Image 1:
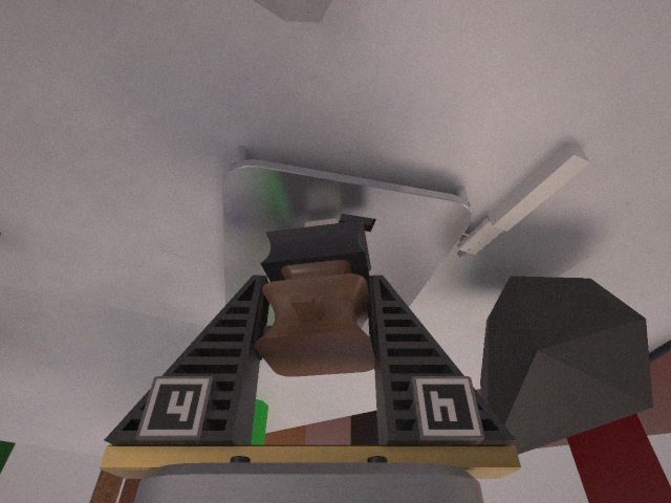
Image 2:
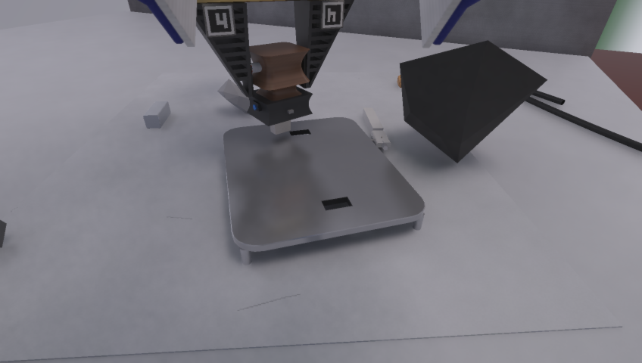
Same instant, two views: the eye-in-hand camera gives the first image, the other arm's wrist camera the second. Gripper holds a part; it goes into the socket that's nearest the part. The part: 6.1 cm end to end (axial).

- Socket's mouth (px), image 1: (356, 222)
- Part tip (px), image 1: (322, 225)
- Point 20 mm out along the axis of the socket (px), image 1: (357, 257)
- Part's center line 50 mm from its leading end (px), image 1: (319, 326)
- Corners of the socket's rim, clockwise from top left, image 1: (341, 213), (376, 219), (370, 232), (337, 226)
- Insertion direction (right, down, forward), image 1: [0.01, -0.78, 0.62]
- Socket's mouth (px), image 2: (300, 132)
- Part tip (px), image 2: (280, 131)
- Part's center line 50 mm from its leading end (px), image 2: (277, 65)
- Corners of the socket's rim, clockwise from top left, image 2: (289, 131), (308, 129), (311, 134), (291, 136)
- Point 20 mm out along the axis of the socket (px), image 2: (299, 109)
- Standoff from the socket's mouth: 4 mm
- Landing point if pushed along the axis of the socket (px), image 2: (281, 135)
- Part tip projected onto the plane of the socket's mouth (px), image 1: (322, 219)

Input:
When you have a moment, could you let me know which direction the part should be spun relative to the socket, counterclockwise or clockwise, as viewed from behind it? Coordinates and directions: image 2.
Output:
Clockwise

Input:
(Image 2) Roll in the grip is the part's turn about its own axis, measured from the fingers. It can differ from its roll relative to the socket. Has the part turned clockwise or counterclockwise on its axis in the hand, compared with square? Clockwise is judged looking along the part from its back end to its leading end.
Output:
Counterclockwise

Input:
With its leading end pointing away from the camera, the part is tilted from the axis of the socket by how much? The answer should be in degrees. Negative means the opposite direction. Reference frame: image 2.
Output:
-1

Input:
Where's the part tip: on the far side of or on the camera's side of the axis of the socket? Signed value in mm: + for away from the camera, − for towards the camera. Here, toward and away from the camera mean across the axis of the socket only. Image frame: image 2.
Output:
-4

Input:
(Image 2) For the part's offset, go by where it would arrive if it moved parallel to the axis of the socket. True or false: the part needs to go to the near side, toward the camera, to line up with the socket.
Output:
False
